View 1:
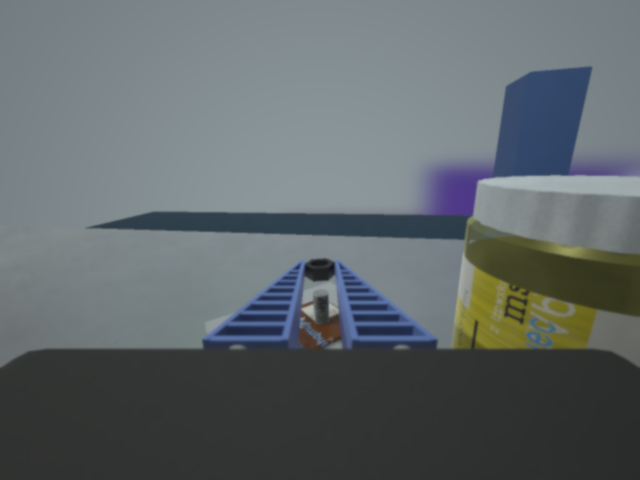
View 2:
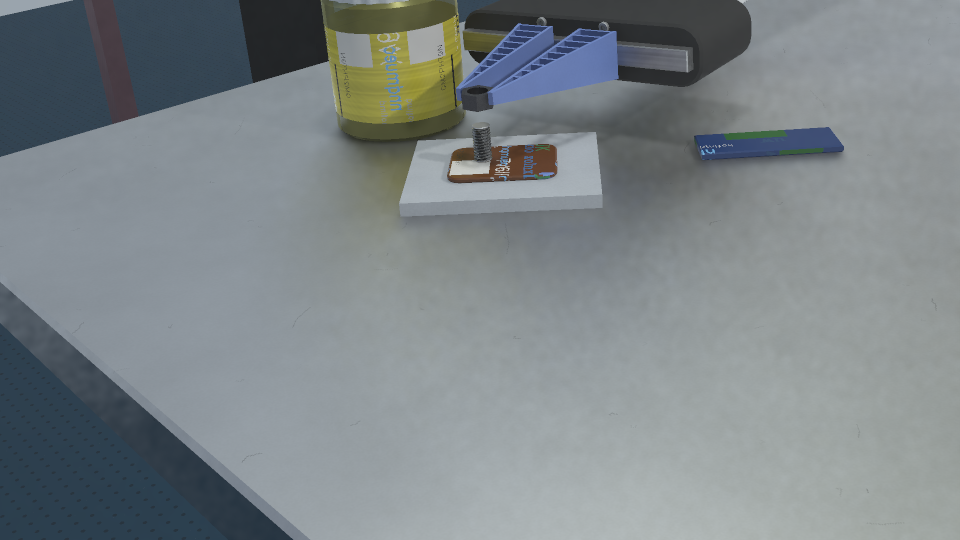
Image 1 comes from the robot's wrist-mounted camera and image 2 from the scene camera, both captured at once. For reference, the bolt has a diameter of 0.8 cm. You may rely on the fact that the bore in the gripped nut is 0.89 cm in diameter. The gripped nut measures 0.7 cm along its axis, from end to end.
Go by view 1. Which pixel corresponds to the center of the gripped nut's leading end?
(320, 276)

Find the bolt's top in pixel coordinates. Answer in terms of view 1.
(320, 292)

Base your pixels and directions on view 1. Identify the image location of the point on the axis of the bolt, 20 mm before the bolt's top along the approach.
(319, 254)

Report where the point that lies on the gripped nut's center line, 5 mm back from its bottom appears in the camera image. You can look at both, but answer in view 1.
(319, 266)

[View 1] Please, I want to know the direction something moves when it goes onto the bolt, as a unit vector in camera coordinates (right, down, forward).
[0.03, 0.96, 0.29]

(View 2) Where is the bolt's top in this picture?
(480, 124)

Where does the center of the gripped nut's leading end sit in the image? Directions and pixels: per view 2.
(478, 106)

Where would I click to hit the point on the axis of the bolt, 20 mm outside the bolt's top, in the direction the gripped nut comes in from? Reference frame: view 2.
(477, 79)

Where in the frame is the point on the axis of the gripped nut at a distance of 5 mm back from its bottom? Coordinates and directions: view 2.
(477, 94)

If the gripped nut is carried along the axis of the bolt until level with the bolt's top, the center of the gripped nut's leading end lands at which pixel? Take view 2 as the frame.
(479, 125)

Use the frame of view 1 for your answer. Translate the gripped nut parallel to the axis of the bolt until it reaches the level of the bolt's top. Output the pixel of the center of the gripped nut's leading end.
(320, 291)

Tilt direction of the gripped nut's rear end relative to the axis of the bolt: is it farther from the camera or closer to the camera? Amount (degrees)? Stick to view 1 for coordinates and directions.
farther, 1°

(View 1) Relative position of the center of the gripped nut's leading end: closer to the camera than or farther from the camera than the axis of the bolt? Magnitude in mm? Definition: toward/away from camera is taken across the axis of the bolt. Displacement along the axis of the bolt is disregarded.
farther, 0.6 mm
